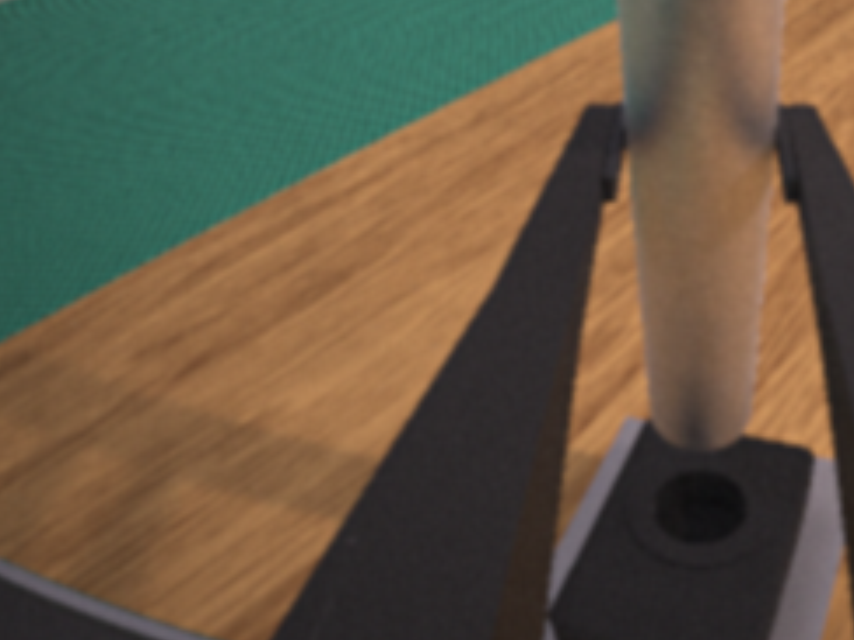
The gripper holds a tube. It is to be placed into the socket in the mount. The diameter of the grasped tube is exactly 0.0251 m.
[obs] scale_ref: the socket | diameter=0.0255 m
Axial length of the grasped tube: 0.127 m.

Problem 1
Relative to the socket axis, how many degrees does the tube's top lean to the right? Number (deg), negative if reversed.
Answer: -0.2

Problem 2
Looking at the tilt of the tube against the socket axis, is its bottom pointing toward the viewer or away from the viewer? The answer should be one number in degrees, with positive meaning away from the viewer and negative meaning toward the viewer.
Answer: 11.8

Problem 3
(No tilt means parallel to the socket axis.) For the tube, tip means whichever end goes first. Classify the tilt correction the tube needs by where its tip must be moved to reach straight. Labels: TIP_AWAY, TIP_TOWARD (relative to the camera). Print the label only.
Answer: TIP_TOWARD

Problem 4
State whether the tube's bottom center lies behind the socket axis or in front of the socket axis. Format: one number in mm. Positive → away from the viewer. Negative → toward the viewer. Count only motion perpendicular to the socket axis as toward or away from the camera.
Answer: 7

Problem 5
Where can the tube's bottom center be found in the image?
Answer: [701, 406]

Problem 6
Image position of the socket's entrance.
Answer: [699, 506]

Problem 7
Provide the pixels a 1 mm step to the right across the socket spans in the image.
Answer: 3.8

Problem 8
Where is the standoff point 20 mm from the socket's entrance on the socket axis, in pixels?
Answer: [699, 461]

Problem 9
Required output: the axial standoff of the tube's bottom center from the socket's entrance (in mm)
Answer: 34 mm

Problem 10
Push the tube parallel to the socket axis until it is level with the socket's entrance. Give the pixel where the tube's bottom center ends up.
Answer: [700, 486]

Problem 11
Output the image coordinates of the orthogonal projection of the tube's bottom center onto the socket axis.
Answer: [699, 427]

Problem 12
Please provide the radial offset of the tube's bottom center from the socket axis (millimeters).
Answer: 7 mm
